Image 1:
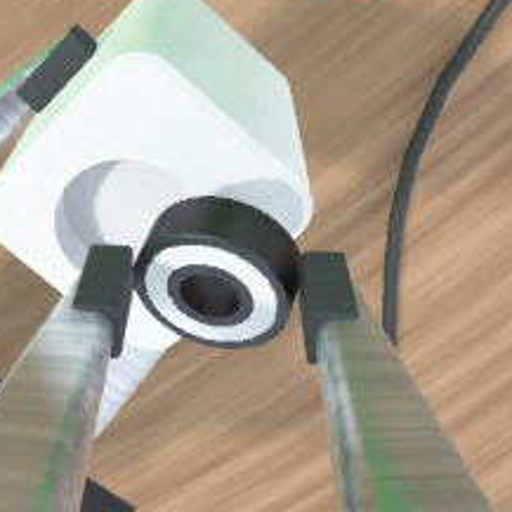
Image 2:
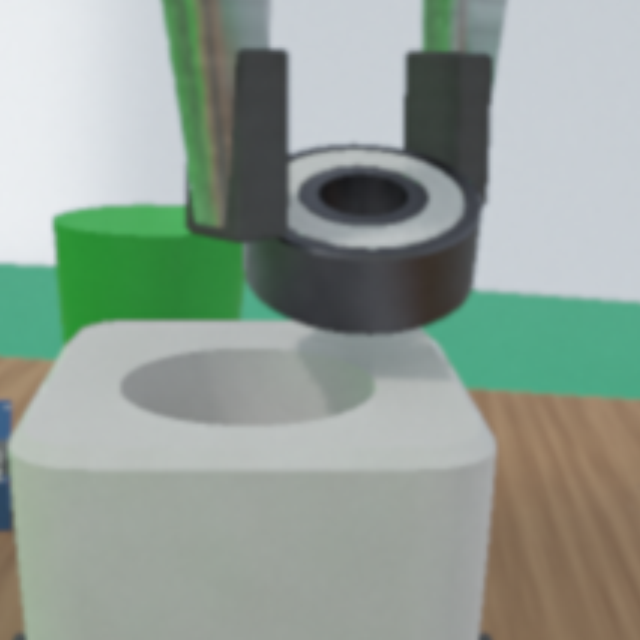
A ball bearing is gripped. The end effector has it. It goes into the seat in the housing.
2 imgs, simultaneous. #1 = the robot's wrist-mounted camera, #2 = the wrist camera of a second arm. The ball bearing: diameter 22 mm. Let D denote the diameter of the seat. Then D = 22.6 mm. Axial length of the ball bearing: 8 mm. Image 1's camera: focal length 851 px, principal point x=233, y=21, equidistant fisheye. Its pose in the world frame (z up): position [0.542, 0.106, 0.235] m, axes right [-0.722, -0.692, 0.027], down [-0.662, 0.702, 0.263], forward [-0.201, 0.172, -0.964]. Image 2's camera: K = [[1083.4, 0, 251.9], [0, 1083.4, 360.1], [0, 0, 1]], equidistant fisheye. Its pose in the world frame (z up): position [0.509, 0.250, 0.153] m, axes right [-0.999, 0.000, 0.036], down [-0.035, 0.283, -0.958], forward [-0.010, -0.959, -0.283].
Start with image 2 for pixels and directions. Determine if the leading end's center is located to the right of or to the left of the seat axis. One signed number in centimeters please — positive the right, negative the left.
1.01

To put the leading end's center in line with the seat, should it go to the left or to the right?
left

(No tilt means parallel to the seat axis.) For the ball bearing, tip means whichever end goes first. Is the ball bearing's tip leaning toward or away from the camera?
It's leaning away from the camera.

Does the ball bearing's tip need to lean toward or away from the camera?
It needs to lean toward the camera.

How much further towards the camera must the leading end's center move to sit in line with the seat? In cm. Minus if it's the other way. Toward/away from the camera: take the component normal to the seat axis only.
1.06

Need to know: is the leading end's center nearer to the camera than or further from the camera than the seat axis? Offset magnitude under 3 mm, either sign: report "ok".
further
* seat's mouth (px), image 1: x=127, y=228
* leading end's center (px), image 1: x=225, y=256
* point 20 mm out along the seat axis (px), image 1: x=110, y=299
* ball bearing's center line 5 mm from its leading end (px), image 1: x=215, y=281
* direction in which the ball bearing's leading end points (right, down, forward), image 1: [0.25, -0.46, 0.85]
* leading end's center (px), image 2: x=359, y=267
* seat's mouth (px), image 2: x=247, y=382
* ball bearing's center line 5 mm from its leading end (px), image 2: x=361, y=222
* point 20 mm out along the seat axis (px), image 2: x=247, y=154
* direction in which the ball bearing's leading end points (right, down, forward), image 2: [0.01, 0.80, 0.60]
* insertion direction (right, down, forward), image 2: [0.00, 0.96, 0.28]
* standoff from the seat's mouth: 0.82 cm
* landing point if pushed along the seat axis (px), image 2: x=357, y=351
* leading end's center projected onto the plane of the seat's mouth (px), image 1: x=225, y=229

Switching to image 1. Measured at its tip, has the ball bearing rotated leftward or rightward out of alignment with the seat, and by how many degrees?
Rightward, 13°
